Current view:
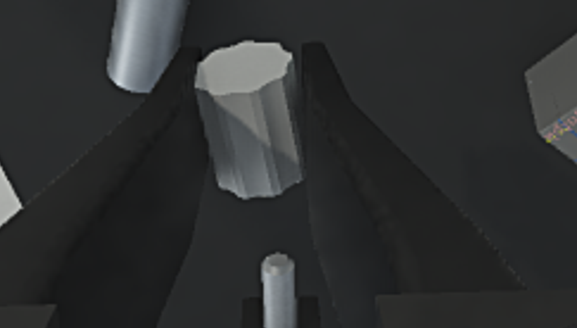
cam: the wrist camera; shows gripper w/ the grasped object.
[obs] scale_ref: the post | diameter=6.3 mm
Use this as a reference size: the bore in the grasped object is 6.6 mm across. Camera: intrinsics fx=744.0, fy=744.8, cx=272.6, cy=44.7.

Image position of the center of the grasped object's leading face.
x=264, y=167

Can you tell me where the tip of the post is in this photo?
x=277, y=260

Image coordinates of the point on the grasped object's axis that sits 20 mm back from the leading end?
x=242, y=73

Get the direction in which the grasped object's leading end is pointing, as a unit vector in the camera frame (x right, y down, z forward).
[0.18, 0.87, 0.46]

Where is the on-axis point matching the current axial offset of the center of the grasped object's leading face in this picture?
x=273, y=159

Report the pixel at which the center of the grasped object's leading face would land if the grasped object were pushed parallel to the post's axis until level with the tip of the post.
x=269, y=269

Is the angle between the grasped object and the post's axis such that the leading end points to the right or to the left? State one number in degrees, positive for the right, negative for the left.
8

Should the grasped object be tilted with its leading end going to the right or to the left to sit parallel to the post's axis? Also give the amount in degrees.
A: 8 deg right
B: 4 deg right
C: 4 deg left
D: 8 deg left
D

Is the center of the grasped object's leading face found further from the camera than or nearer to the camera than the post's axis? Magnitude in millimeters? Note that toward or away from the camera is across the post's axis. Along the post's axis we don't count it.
nearer, 3 mm

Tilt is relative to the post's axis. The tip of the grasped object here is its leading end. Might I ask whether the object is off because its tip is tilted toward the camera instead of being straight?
No

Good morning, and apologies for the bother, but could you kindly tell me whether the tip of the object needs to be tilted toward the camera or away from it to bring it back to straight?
Toward

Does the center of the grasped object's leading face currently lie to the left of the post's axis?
yes

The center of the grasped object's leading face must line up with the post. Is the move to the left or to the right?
right

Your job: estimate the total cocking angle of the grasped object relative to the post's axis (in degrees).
10 deg
